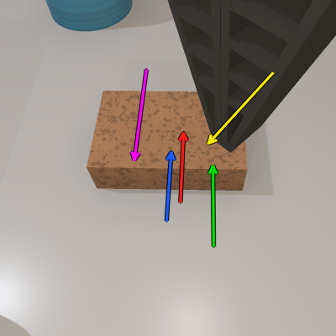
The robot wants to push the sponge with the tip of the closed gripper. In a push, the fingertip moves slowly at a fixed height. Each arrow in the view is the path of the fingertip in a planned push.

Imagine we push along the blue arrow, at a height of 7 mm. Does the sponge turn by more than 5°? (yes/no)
no
